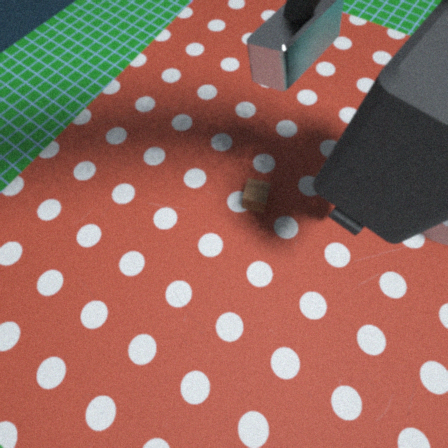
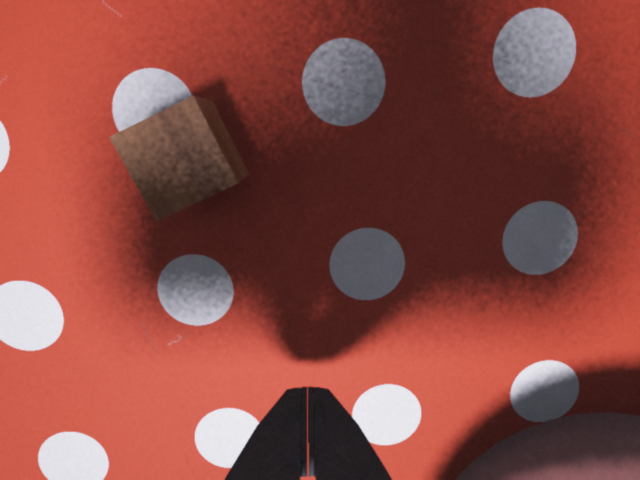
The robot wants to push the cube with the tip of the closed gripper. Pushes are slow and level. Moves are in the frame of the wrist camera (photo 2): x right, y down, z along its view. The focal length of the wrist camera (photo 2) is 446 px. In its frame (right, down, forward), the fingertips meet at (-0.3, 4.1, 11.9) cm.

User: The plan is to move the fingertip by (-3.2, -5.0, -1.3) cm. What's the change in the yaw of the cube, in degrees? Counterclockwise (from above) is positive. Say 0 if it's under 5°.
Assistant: -21
